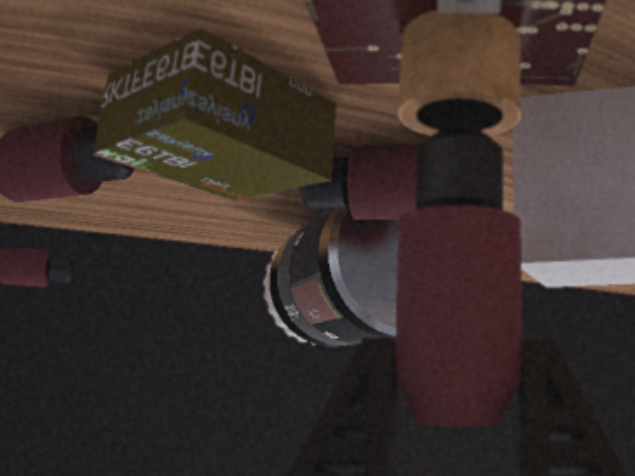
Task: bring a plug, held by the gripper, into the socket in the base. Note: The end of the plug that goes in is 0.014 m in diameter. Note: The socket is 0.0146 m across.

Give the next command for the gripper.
It's lined up and straight, so slide it straight in.
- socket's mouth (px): [459, 116]
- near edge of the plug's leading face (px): [460, 127]
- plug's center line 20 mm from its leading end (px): [459, 258]
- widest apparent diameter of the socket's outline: 88 px
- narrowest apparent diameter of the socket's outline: 35 px
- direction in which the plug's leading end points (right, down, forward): [0.01, -0.99, 0.13]
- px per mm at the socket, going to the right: 6.0
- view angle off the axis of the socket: 67 degrees
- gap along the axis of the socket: 4.1 mm
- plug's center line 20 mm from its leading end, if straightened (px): [459, 258]
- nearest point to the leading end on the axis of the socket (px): [459, 139]
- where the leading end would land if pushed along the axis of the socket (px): [460, 115]
